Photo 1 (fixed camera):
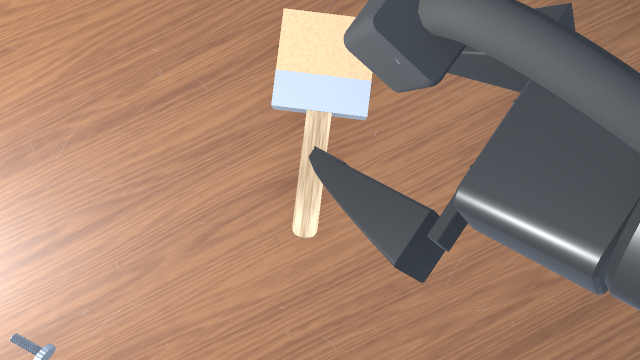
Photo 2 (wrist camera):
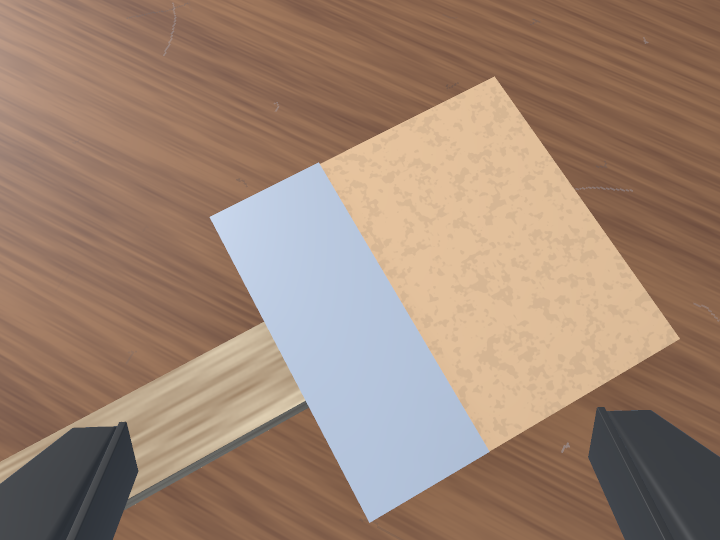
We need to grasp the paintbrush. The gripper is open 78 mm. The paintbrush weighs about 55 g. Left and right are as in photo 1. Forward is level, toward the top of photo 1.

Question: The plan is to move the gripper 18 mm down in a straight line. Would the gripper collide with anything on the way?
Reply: Yes
